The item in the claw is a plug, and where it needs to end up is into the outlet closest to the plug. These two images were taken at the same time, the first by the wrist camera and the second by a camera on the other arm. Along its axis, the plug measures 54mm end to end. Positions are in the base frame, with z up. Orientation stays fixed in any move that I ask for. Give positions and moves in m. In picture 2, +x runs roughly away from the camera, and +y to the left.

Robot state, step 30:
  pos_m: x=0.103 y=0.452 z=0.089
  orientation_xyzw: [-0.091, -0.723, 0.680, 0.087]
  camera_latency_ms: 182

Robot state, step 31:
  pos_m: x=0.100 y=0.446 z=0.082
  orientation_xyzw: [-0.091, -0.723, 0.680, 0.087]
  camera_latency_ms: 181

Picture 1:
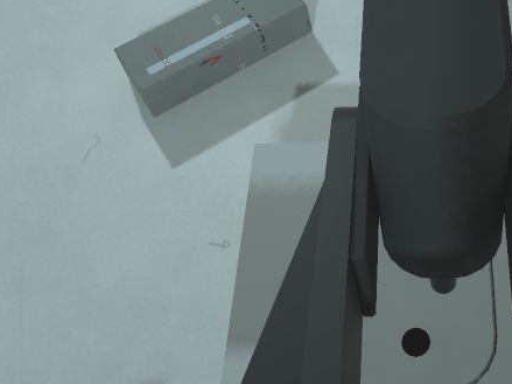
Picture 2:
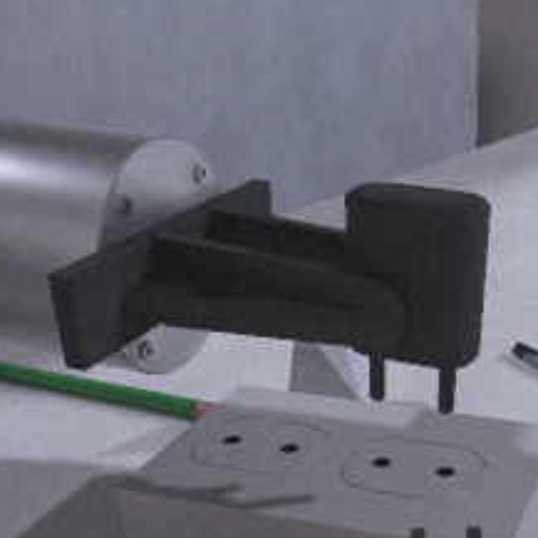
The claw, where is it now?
x=0.100 y=0.446 z=0.082
